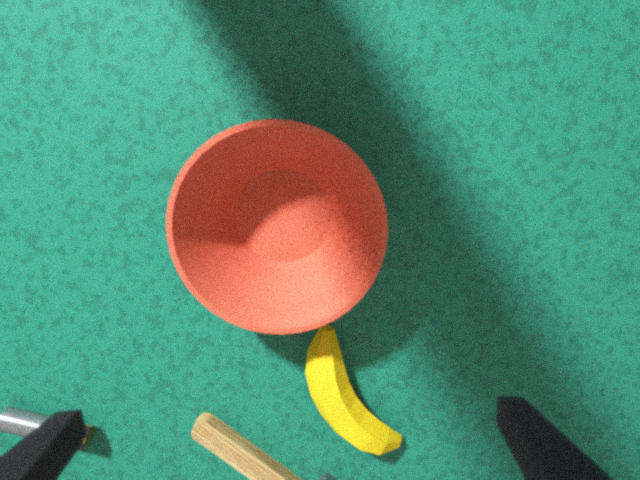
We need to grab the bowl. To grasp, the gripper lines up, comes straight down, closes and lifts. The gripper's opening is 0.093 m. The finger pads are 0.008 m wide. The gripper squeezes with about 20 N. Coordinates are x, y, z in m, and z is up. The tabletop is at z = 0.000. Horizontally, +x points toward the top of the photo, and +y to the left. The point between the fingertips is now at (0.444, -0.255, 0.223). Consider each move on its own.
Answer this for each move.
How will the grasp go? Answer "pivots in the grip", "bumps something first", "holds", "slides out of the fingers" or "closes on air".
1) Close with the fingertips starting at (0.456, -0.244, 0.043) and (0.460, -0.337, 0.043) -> pivots in the grip
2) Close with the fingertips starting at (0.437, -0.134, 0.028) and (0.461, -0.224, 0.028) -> pivots in the grip
